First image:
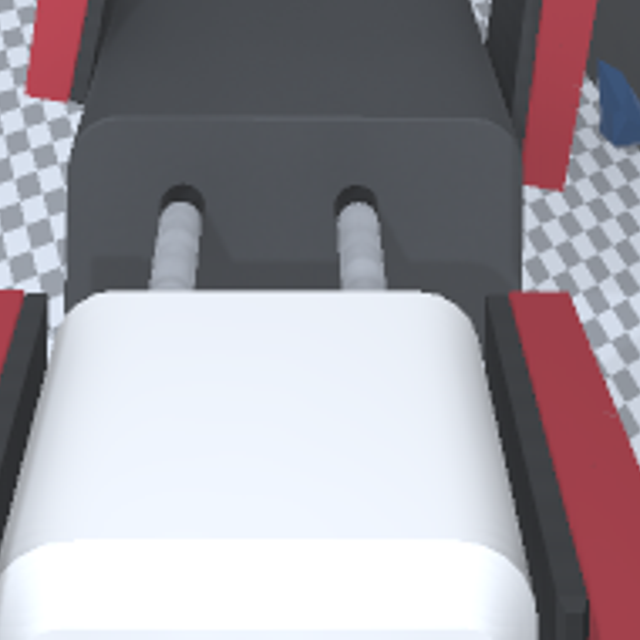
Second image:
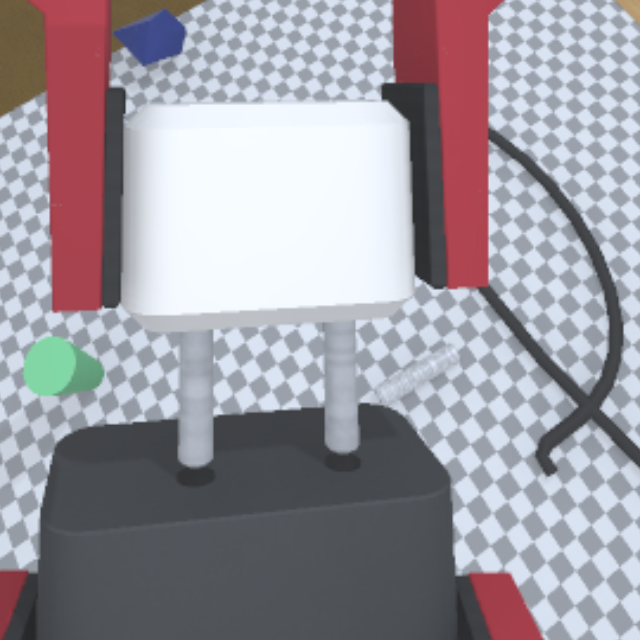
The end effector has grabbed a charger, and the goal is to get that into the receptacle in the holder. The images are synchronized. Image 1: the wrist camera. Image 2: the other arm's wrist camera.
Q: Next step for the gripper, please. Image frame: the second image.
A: It's lined up and straight, so slide it straight in.
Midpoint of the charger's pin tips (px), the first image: (269, 219)
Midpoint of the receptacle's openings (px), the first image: (269, 208)
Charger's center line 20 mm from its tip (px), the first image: (266, 383)
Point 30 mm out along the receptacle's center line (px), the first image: (264, 473)
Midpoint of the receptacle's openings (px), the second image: (270, 468)
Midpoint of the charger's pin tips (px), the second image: (270, 454)
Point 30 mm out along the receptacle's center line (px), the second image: (267, 224)
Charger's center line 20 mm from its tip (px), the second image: (268, 290)
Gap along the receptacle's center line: 2 mm
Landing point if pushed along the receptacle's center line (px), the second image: (270, 468)
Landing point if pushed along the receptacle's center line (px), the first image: (269, 208)

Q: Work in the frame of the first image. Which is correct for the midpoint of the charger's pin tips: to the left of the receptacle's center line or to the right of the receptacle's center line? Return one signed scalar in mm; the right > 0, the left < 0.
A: 0
